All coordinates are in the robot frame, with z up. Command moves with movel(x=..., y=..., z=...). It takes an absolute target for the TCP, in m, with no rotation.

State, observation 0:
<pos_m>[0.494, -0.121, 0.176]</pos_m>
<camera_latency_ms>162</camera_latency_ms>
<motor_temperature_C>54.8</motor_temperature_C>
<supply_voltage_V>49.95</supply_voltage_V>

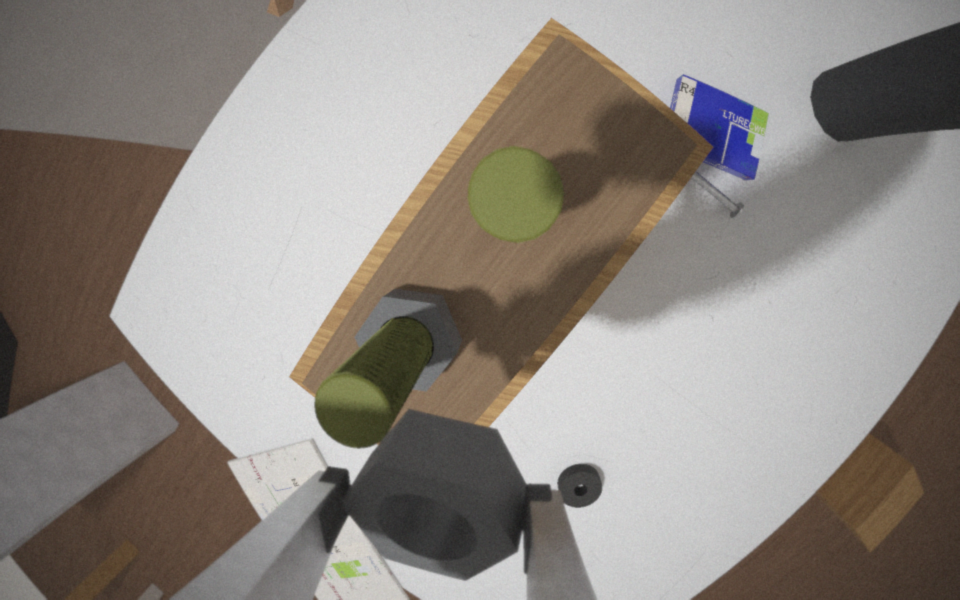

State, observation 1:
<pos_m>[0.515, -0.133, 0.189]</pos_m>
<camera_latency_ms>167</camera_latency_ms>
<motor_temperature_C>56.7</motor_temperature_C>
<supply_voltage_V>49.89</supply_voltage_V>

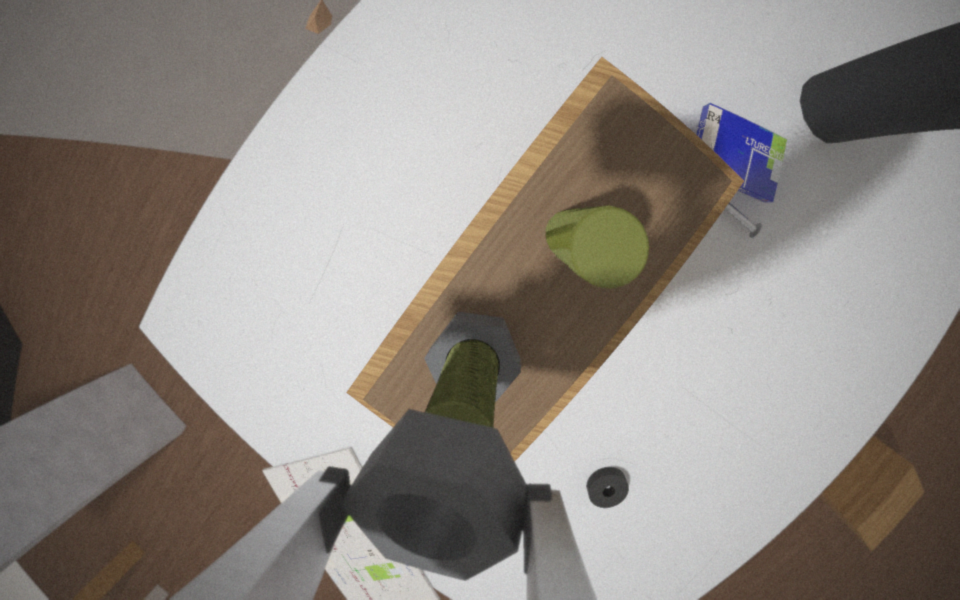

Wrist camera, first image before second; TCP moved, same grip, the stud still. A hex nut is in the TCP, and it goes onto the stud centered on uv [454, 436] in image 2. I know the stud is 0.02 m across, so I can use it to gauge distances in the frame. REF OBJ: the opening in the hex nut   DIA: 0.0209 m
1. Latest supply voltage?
49.89 V
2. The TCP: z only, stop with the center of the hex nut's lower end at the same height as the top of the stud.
movel(x=0.515, y=-0.133, z=0.171)
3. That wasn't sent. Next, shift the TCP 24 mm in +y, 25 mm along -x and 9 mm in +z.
movel(x=0.490, y=-0.109, z=0.198)
